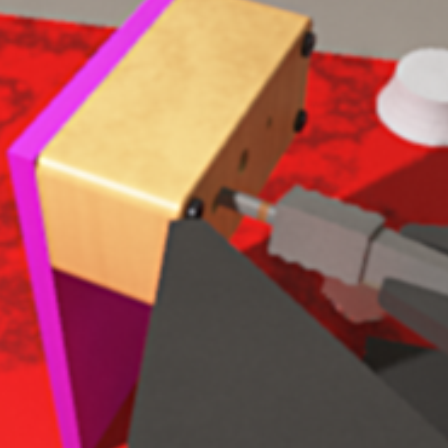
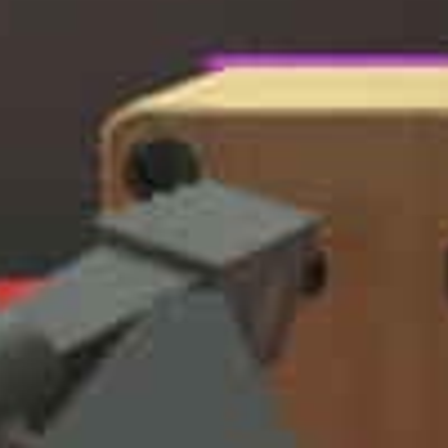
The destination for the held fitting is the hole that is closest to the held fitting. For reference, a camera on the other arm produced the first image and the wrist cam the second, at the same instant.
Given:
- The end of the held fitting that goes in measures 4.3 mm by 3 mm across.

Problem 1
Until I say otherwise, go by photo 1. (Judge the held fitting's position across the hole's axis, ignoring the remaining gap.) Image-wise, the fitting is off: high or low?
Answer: High
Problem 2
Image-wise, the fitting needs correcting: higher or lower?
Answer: Lower
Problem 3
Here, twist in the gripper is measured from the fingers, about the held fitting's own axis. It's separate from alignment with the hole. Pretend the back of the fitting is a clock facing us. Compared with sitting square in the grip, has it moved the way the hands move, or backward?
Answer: It has moved the way the hands move, 17°.
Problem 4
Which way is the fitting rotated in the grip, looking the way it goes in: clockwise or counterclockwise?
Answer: clockwise
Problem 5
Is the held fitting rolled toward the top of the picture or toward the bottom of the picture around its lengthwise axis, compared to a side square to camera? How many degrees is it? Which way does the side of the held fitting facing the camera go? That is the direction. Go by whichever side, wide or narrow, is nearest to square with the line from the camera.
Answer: Can't tell exactly from this view: somewhere between 13° down and 68° down. A closer look or another angle would help.
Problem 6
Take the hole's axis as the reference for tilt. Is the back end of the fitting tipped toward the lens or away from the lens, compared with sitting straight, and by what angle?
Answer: Toward the lens, 5°
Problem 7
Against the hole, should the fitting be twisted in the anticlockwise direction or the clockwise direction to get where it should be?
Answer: anticlockwise
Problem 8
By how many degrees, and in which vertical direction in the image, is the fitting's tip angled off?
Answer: 2° up
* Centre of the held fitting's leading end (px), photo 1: [220, 195]
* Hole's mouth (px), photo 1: [215, 204]
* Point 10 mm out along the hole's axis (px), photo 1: [258, 218]
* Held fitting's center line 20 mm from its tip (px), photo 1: [306, 227]
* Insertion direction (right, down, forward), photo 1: [-0.91, -0.32, 0.27]
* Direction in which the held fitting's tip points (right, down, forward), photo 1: [-0.87, -0.34, 0.35]
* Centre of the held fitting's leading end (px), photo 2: [301, 240]
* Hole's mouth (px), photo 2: [305, 271]
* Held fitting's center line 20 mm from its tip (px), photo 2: [216, 283]
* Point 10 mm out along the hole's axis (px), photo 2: [277, 299]
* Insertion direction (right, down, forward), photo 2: [0.08, -0.26, 0.96]
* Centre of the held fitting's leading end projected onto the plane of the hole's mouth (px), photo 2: [304, 237]
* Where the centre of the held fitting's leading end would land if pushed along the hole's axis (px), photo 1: [215, 193]
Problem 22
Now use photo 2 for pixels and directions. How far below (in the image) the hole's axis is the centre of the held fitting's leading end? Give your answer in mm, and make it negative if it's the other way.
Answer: -3
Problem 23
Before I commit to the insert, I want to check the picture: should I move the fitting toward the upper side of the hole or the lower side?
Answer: Move it toward the lower side in the picture.
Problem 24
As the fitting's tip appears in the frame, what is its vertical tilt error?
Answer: Tip tilted down
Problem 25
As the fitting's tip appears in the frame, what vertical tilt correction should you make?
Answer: Tip tilted up
